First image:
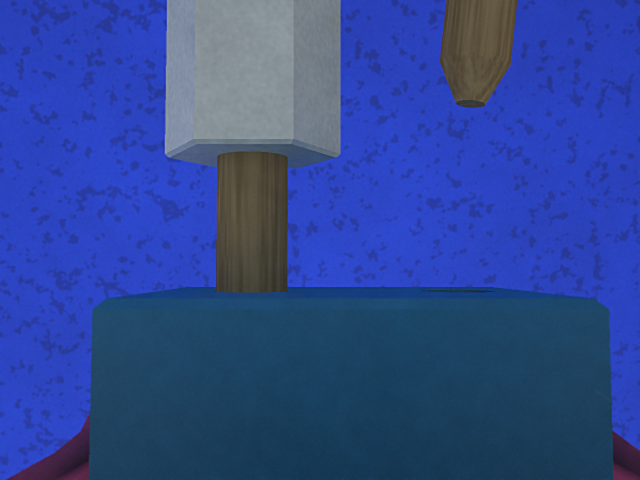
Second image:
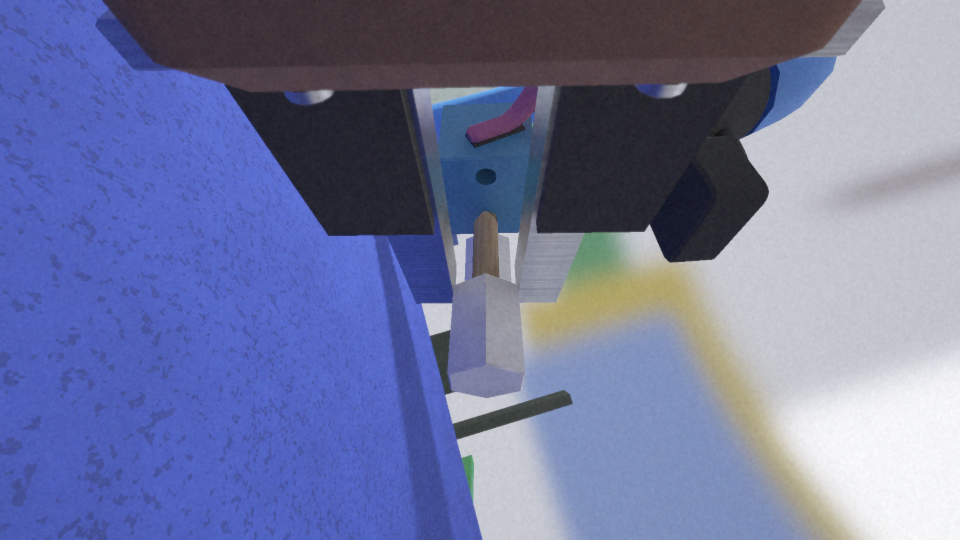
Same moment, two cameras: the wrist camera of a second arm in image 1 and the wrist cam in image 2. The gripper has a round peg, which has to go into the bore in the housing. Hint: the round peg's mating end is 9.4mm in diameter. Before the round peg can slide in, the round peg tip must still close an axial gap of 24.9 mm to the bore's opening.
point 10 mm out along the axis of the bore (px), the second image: (486, 192)
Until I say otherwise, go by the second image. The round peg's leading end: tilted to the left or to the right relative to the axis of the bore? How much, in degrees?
0.0°
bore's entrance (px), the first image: (457, 291)
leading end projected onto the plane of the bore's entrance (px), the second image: (485, 173)
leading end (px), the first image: (470, 103)
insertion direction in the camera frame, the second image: [0.00, -0.83, 0.56]
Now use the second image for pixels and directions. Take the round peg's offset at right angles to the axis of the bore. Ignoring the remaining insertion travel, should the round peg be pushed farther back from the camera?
Yes.
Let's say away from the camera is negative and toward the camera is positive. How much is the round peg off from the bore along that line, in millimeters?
+2 mm
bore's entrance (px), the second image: (485, 177)
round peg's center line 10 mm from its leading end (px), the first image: (478, 31)
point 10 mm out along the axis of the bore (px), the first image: (456, 215)
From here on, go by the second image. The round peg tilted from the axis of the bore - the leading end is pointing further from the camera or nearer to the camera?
further
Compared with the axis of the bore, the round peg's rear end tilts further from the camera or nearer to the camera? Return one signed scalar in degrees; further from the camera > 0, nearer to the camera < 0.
-6.8
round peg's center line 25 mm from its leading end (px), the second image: (485, 261)
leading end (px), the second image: (485, 215)
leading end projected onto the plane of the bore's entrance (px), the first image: (472, 291)
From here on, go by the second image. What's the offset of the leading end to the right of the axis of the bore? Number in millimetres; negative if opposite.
0
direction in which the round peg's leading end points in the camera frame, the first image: [-0.12, 0.99, -0.06]
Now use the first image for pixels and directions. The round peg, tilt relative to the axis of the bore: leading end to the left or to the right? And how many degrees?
left, 6.7°
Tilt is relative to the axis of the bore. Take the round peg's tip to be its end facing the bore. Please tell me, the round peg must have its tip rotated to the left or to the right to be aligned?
To the right.
